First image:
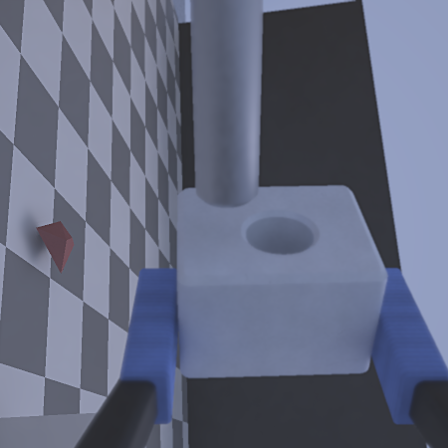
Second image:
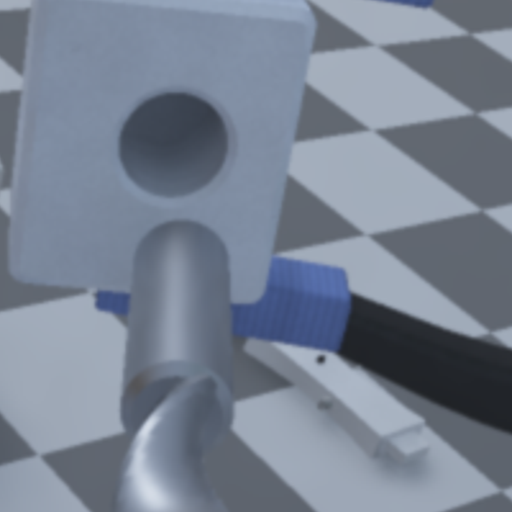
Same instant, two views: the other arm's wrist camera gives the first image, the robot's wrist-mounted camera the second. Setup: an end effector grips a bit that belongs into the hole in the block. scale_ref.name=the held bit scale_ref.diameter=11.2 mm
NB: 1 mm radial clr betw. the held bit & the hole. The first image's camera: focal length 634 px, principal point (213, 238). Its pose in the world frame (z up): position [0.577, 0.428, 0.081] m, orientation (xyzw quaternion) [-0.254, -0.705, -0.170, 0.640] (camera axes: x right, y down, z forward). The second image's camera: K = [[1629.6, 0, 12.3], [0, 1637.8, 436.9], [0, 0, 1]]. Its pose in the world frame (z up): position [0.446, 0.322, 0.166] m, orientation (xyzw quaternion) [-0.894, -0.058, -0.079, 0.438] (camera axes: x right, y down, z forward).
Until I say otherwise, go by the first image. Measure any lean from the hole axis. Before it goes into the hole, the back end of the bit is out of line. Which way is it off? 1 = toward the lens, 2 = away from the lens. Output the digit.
2

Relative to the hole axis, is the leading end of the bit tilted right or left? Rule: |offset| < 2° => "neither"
neither

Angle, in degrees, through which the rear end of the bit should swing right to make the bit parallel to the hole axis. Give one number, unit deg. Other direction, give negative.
1

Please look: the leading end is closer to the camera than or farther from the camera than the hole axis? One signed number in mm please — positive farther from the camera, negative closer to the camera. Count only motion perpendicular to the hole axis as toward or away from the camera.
-3.0

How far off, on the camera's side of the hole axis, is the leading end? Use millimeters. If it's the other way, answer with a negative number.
3.0
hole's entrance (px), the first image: (279, 231)
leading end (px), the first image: (227, 196)
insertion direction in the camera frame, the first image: [0.00, 0.82, 0.58]
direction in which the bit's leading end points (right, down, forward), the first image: [0.01, 0.87, 0.50]
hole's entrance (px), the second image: (174, 148)
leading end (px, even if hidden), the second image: (181, 261)
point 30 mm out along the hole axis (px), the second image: (197, 247)
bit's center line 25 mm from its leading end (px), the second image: (178, 357)
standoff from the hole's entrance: 9.0 mm
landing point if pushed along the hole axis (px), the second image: (175, 231)
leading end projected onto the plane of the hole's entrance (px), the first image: (226, 237)
